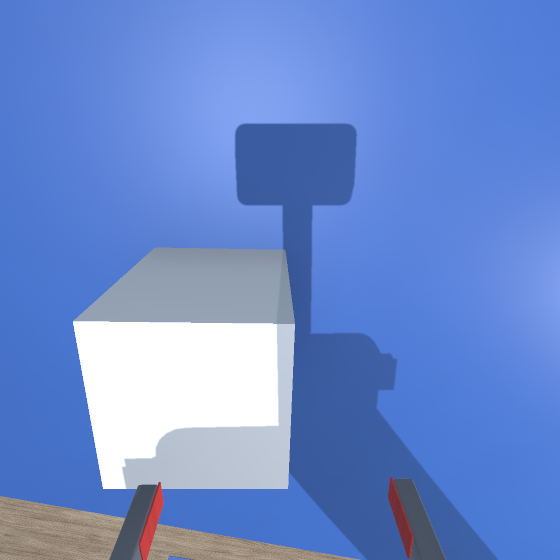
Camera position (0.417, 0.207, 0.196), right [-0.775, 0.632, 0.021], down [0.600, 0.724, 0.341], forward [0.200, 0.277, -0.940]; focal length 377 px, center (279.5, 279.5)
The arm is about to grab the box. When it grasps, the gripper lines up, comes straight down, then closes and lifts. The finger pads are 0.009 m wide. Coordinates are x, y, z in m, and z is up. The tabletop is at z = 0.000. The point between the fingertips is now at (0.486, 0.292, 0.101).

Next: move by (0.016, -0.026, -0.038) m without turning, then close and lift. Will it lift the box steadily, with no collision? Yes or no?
Yes
